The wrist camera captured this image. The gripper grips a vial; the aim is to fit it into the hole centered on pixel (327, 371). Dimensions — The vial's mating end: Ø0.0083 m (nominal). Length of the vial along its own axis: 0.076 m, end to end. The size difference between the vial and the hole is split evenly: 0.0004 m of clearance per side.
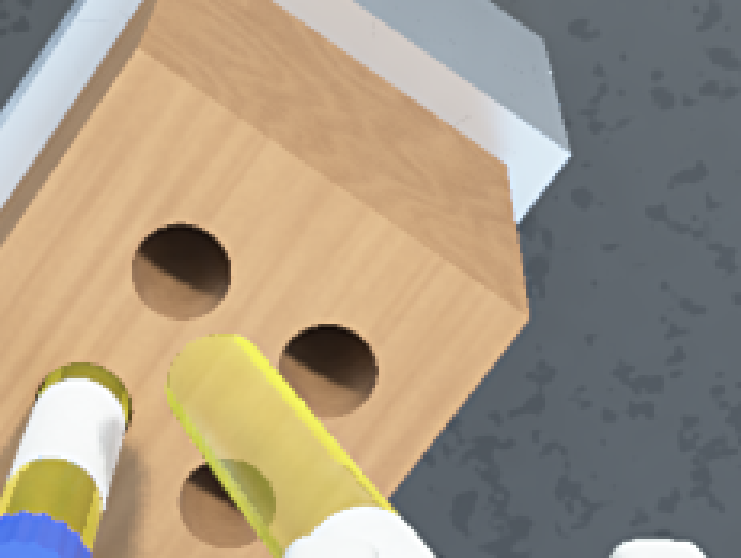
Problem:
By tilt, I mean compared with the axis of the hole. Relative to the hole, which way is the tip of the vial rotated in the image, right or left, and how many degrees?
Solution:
Left, 18 degrees
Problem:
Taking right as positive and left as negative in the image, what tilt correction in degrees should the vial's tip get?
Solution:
18°
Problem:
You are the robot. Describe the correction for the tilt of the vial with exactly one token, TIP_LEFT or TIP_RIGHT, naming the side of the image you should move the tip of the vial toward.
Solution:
TIP_RIGHT
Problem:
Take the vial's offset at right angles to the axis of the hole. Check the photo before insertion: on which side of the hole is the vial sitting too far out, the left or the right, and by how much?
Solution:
The left, 9 mm
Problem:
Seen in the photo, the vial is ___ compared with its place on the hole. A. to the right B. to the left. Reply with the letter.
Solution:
B
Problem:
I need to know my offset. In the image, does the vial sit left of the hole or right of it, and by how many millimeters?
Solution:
Left of it, 9 mm
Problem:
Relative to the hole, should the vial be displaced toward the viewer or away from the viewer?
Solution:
Away from the viewer
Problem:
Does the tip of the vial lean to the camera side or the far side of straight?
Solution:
It leans to the far side, by 2°.
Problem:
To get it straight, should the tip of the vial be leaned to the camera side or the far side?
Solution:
Lean it 2° to the camera side.
